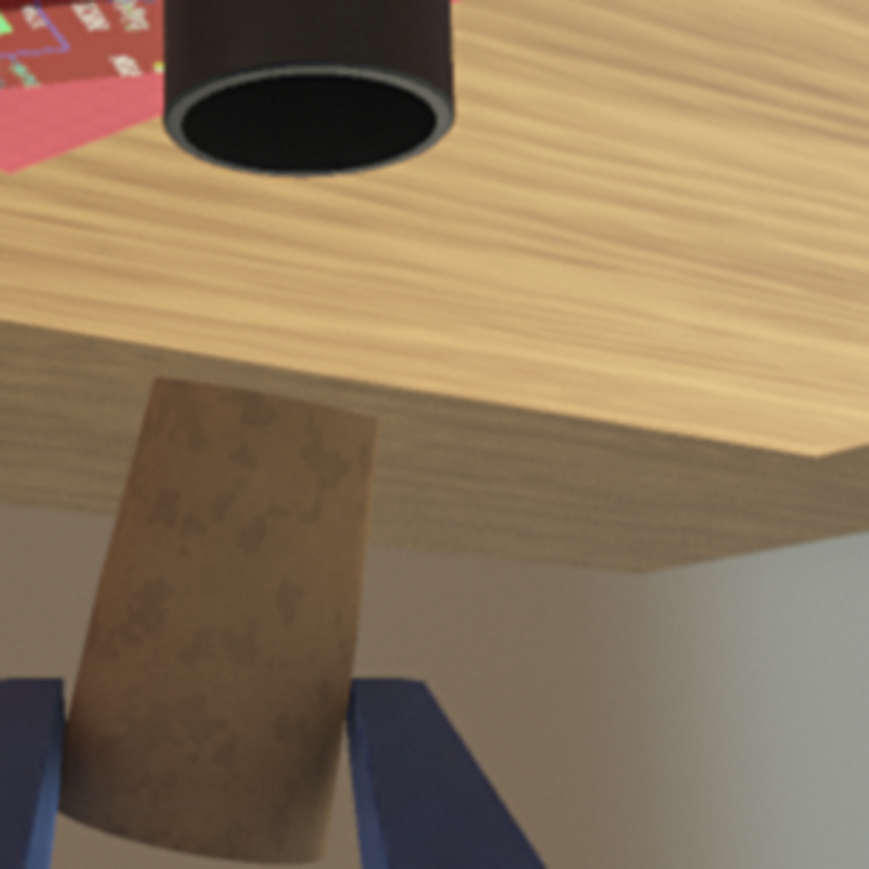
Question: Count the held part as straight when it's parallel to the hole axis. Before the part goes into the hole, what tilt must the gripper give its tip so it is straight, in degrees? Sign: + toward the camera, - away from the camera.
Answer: -12°
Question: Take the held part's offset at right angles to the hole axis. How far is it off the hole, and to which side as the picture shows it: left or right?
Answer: 4.0 mm to the left
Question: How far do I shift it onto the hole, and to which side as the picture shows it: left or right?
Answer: 4.0 mm to the right
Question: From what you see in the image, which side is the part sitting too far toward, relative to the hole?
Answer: The left
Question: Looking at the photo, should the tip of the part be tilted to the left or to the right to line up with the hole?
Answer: To the left.
